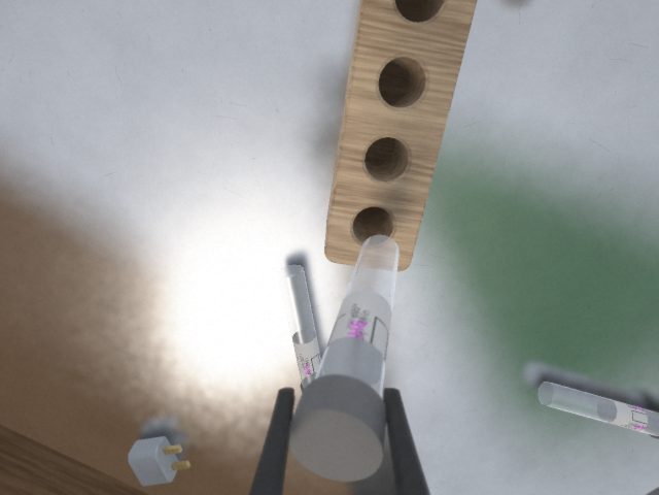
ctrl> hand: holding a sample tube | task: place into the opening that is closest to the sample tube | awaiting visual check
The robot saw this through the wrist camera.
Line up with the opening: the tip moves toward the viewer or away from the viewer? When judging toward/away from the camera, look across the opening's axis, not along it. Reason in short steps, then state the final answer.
Tip at [380, 251], opening at [373, 227]
Gap along the axis ≈ 20.8 mm
Pushed straight in, it lands at [376, 237]
Its miss has a component of 10.7 px away from the viewer
Scale that way ≈ 1.59 px/mm
Offset = 10.7 / 1.59 = 6.7 mm
Answer: Toward
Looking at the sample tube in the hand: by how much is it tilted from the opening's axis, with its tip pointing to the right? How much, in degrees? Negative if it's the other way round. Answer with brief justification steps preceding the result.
Tip at [380, 251]
50 mm back along its center line: [369, 298]
If it were straight, that would be at [392, 298]
The difference has a component of 22.8 px to the left
At about 2.39 px/mm, that's 22.8 / 2.39 = 9.5 mm
Its rear end leans asin(9.5 / 50) = 11° that way, so its tip points to the right
Answer: 11
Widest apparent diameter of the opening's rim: 41 px
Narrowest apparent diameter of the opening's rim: 38 px
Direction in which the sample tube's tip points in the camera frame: [0.21, -0.38, 0.90]
